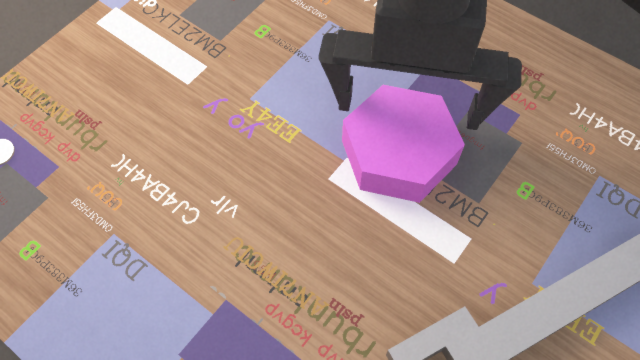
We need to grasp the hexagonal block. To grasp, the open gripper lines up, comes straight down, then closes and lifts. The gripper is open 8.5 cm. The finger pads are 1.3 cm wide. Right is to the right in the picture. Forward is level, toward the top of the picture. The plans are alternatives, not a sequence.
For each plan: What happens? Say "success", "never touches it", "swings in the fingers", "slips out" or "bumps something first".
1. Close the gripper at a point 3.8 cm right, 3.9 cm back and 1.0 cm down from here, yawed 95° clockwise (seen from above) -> slips out
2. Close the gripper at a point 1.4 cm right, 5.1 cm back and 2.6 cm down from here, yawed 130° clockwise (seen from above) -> bumps something first
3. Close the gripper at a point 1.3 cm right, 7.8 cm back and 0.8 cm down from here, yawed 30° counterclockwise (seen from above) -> never touches it
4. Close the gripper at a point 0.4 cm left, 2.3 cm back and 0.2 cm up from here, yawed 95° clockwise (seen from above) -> success
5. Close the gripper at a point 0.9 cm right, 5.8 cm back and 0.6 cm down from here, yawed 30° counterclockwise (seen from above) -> slips out
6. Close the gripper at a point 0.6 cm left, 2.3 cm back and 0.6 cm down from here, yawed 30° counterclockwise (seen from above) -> success
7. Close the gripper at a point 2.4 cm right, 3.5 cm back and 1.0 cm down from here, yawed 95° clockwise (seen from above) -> slips out
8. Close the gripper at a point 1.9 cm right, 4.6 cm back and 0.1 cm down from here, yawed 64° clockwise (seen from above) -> bumps something first
